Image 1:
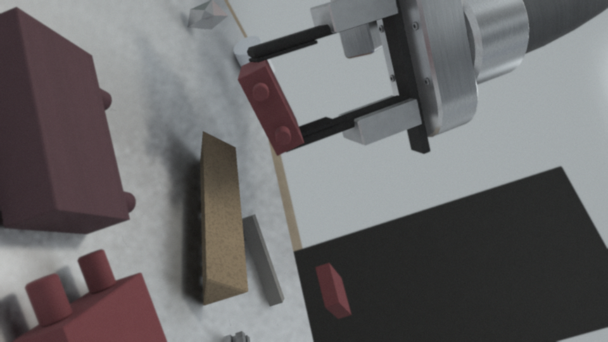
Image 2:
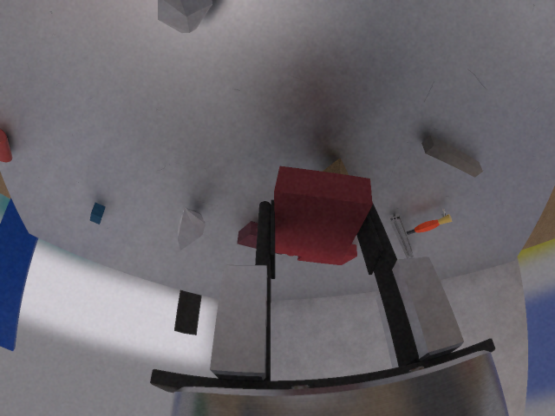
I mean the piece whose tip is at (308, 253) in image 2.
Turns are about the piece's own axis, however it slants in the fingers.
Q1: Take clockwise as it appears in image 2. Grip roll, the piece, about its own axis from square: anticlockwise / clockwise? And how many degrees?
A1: 10 degrees clockwise
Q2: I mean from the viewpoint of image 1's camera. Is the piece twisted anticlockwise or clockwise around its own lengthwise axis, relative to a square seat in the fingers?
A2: anticlockwise
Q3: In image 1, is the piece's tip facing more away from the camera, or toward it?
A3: toward
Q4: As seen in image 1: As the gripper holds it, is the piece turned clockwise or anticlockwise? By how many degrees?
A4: 10 degrees anticlockwise
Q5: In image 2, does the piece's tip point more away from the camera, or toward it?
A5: away
